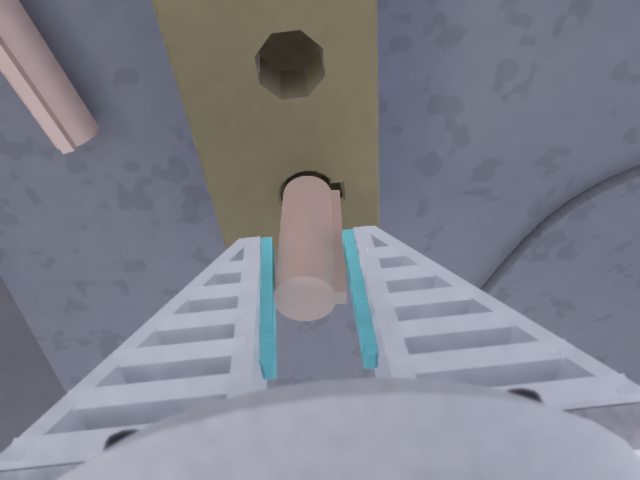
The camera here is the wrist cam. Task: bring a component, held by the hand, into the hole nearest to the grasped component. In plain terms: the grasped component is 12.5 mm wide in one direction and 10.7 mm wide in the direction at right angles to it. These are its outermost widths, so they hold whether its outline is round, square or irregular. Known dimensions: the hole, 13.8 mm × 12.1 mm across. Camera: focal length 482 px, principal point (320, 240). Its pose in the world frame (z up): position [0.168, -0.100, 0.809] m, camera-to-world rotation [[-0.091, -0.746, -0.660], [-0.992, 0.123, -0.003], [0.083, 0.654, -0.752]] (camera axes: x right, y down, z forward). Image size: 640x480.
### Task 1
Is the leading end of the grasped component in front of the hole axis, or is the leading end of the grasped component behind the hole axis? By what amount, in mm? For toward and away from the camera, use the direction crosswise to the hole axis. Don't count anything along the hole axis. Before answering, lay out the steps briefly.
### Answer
Tip at (307, 196), hole at (307, 195)
Gap along the axis ≈ 0.6 mm
Pushed straight in, it lands at (307, 195)
Its miss has a component of 0.4 px toward the viewer
Scale that way ≈ 3.68 px/mm
Offset = 0.4 / 3.68 = 0.1 mm
Final answer: In front, 0.1 mm

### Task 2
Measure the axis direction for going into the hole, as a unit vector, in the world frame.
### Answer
[0.00, 0.00, -1.00]

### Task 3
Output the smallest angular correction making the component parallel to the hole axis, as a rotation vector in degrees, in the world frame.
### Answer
[4, -3, 0]

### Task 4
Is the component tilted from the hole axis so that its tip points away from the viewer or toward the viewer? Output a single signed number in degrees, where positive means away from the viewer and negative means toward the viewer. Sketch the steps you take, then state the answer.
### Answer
If it were straight, the component would be seen about 36° from end-on
It's seen about 33° from end-on
Its rear end leans 36 - 33 = 3° toward the viewer, so its tip points away from the viewer
Final answer: 3

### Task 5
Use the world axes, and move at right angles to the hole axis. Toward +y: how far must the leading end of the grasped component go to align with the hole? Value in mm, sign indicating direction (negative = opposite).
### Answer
0.0

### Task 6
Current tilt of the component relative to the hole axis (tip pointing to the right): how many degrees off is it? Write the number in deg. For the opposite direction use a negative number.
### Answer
4

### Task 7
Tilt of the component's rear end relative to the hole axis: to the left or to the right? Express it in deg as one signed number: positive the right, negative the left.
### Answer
-4

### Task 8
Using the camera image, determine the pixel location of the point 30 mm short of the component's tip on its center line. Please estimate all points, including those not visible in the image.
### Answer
(305, 293)

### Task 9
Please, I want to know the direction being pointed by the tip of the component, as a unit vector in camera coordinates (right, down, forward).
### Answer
[0.00, -0.62, 0.78]

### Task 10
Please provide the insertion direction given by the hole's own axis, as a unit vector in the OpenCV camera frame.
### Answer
[-0.08, -0.65, 0.75]

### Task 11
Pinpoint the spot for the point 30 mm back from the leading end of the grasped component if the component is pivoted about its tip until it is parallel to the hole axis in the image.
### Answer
(318, 298)

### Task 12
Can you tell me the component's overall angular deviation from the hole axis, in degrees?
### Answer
5°
